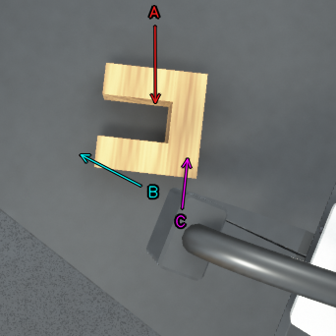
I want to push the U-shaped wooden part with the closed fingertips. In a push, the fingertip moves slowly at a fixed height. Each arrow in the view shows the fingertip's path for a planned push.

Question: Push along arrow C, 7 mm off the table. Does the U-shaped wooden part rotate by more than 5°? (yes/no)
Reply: yes
